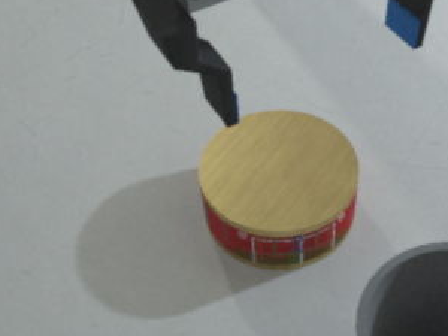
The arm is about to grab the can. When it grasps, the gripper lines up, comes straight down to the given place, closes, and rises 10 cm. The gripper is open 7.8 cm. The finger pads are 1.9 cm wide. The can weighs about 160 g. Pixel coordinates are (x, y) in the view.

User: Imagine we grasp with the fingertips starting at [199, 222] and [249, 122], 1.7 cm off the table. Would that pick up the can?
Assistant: No
